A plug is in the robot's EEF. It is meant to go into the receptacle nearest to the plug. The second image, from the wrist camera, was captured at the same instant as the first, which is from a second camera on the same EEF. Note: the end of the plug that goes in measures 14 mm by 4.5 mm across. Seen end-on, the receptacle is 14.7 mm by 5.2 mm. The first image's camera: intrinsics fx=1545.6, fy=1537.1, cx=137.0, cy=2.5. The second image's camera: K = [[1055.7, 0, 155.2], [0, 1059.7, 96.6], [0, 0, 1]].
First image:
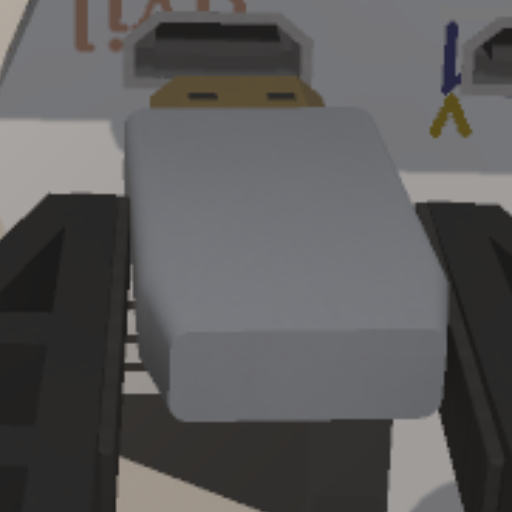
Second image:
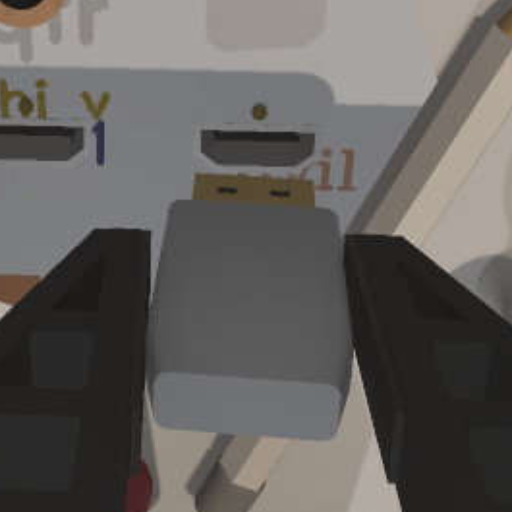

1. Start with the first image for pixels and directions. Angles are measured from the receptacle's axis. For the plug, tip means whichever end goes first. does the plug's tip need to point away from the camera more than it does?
yes
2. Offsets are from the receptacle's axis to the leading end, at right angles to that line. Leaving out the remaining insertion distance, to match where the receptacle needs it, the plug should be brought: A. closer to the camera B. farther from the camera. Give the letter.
A
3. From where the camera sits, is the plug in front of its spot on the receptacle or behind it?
behind
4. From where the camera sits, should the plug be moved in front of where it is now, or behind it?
in front
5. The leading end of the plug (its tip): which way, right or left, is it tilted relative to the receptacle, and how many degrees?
Left, 3°
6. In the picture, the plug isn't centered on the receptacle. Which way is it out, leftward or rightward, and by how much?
Rightward, 1.0 mm
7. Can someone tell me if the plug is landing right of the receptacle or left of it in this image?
It's landing right of it.
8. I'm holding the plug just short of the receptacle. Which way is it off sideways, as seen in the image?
Right.
